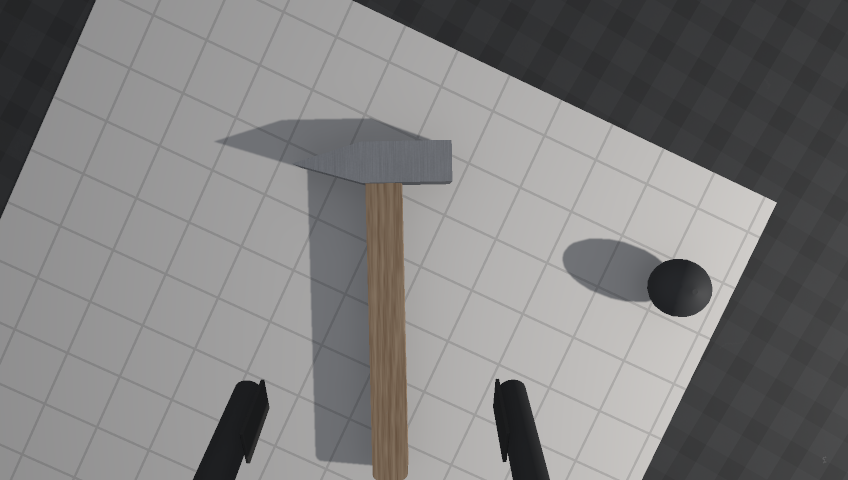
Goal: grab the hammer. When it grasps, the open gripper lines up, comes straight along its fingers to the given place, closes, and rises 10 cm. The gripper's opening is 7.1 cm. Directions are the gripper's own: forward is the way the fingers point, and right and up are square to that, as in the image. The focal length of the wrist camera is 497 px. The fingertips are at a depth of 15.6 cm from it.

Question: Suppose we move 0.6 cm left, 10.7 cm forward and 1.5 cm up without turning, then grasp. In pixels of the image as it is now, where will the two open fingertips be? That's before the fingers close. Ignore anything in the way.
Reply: (310, 211) and (455, 211)

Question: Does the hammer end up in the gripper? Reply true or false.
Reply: false
